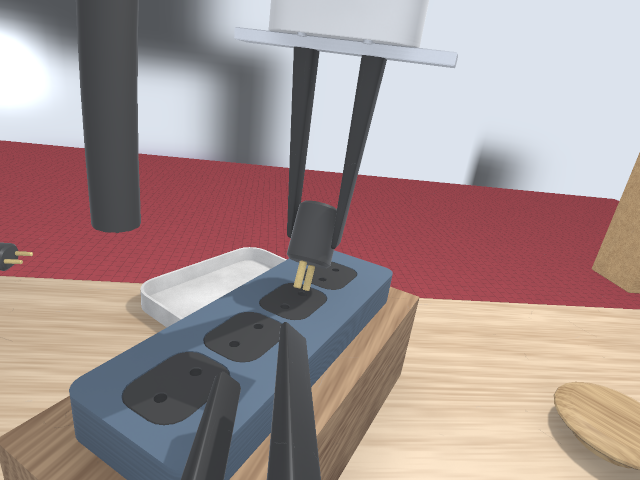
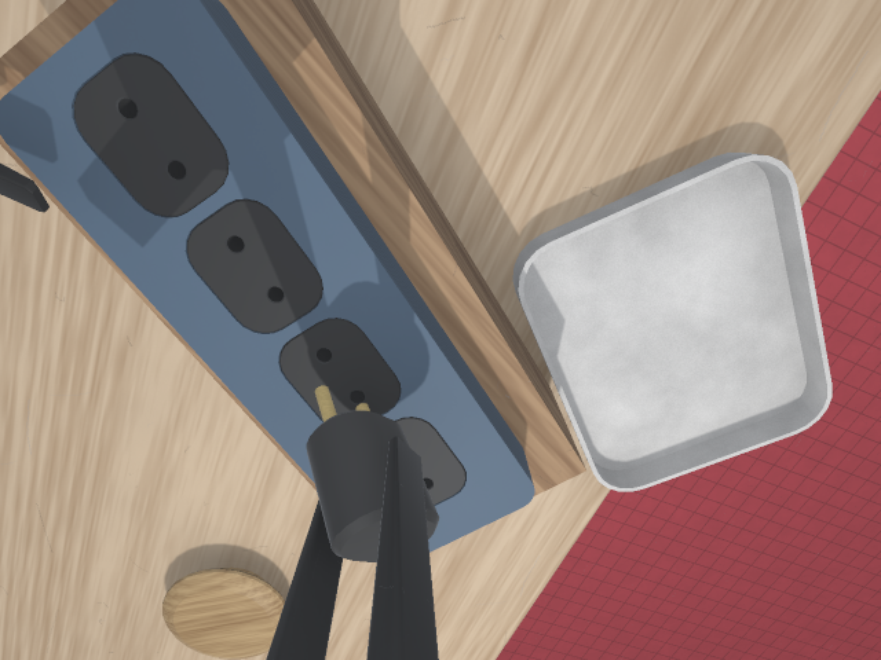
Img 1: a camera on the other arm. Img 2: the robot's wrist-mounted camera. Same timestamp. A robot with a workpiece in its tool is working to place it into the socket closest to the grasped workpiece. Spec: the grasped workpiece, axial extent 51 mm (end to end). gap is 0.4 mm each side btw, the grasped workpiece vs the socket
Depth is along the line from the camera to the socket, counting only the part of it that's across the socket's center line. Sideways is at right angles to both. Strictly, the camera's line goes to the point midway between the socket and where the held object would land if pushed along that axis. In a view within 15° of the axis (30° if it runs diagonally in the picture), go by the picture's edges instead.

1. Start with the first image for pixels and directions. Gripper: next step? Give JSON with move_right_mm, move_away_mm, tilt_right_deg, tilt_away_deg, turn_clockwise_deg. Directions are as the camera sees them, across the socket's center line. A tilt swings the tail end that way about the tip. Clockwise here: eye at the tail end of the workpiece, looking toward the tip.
{"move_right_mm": -3.7, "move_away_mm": -3.3, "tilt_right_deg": -8, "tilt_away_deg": -30, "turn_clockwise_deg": 10}
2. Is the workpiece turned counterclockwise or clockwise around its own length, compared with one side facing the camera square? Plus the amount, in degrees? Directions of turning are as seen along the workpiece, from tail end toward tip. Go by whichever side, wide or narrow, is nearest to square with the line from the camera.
Clockwise, 17°
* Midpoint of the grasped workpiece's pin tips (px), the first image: [301, 289]
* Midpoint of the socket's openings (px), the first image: [294, 299]
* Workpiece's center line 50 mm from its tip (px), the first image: [321, 209]
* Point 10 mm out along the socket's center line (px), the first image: [295, 285]
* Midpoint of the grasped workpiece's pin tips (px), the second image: [342, 398]
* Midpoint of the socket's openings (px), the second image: [340, 377]
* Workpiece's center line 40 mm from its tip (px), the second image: [378, 504]
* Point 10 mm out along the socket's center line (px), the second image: [335, 391]
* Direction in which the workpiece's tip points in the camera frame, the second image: [-0.38, -0.66, 0.65]
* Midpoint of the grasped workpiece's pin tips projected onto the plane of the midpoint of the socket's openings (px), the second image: [345, 389]
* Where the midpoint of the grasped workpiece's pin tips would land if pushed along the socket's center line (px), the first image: [300, 297]
